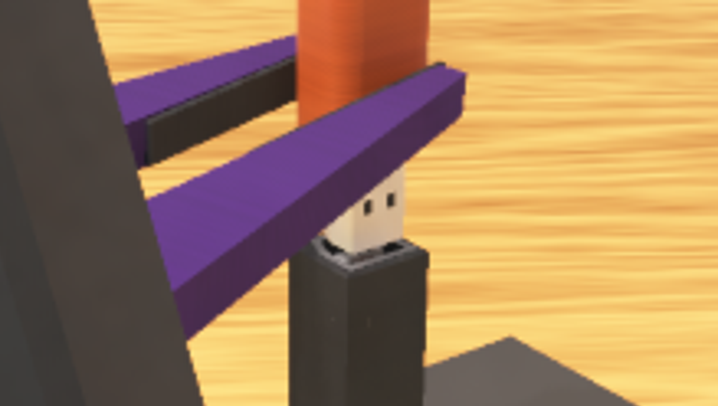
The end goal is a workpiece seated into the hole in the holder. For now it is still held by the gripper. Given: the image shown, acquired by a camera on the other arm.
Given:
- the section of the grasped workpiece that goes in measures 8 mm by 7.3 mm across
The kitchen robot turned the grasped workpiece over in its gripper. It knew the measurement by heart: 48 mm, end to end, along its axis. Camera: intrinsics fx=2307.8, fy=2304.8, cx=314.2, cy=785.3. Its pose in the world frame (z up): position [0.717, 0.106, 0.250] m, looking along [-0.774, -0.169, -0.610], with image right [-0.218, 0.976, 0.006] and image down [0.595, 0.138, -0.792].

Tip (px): [359, 237]
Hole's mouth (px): [358, 245]
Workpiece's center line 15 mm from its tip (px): [361, 120]
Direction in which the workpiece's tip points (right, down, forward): [-0.01, 0.79, 0.61]
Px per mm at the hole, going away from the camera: 3.4
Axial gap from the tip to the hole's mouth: 1 mm
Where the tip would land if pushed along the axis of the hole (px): [359, 245]
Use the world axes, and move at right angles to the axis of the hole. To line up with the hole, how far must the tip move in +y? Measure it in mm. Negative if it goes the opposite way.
0
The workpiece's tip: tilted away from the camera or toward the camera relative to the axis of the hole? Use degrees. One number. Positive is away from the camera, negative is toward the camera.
0
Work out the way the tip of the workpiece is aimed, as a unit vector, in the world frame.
[0.00, 0.00, -1.00]
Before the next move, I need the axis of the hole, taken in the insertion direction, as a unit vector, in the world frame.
[0.00, 0.00, -1.00]
